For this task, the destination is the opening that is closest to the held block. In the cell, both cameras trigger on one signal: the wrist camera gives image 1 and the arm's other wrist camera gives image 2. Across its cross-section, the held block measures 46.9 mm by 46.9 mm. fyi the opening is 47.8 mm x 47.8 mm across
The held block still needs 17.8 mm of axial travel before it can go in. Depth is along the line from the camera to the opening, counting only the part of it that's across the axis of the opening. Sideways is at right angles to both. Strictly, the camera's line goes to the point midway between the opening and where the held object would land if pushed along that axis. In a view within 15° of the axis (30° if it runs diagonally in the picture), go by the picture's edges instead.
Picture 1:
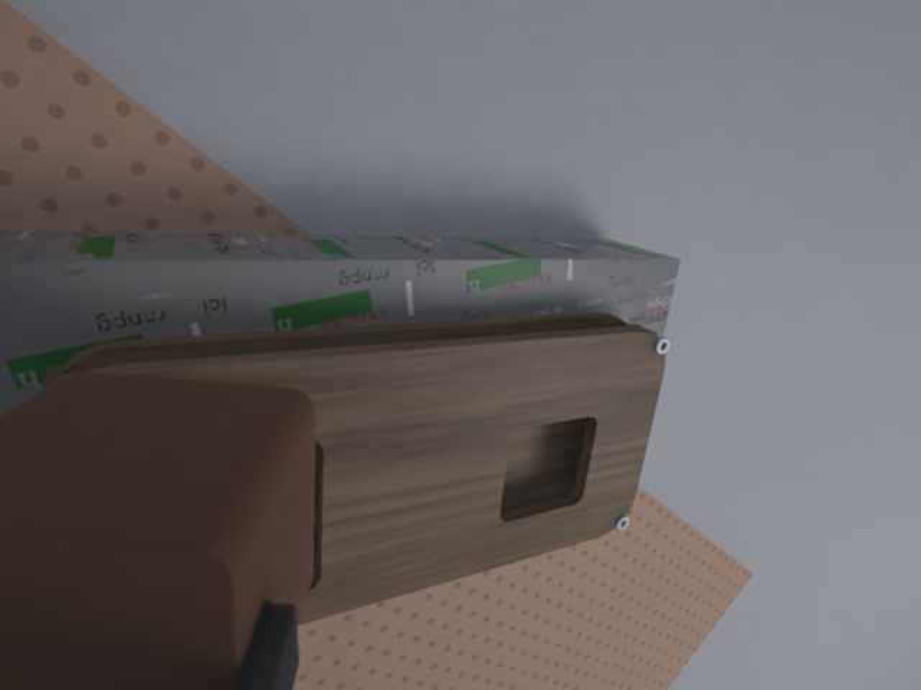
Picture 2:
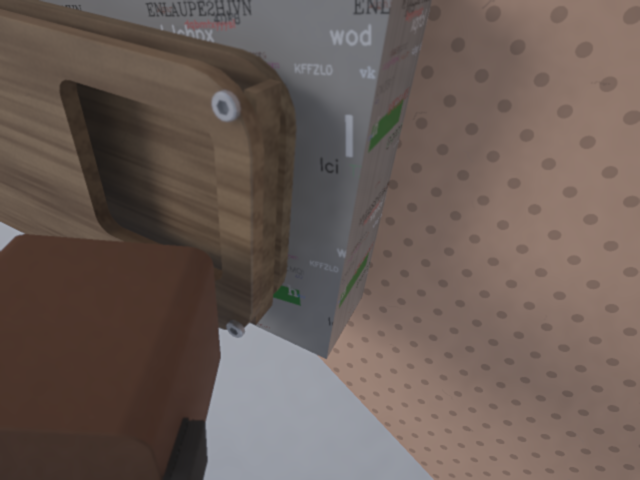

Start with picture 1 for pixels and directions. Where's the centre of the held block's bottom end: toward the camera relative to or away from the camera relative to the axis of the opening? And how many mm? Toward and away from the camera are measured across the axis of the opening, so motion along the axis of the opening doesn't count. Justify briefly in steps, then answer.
Picture 1: leading end at (193, 489), opening at (223, 537)
Picture 2: leading end at (129, 308), opening at (144, 188)
Let g be the gap along the axis, d the offset away from picture 1's camera, and s the offset to the right in picture 1
s ≈ -4.2 mm
In picture 1 it looks -10.5 mm out along the axis: 0.61 g + 0.79 d + 0.02 s = -10.5
In picture 2 it looks 20.8 mm out along the axis: 0.83 g - 0.3 d + 0.47 s = 20.8
Solving: g = 17.7 mm, d = -26.9 mm
Answer: 26.9 mm toward
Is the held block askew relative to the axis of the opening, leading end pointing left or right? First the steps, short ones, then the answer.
Leading end at (193, 489)
30 mm back along its center line: (110, 605)
If it were straight, that would be at (208, 595)
The difference has a component of 100.7 px left
At about 7.79 px/mm, that's 100.7 / 7.79 = 12.9 mm
Its tail end leans asin(12.9 / 30) = 25° that way, so its leading end points right
Answer: right
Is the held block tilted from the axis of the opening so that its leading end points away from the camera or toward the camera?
away
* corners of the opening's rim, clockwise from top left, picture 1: (96, 468), (324, 435), (320, 589), (118, 644)
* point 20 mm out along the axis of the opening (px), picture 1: (234, 594)
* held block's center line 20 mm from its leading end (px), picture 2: (96, 373)
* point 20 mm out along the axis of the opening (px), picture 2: (78, 225)
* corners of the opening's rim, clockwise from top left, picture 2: (53, 75), (212, 124), (223, 285), (99, 230)
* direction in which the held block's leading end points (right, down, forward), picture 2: [0.00, -0.62, 0.79]
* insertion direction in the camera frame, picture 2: [0.43, -0.52, 0.74]
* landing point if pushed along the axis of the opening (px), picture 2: (175, 270)
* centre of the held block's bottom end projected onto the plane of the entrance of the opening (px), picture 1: (187, 445)
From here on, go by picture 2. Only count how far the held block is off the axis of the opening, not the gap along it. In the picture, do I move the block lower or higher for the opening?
Move it higher in the picture.
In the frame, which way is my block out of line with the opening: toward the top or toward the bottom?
bottom
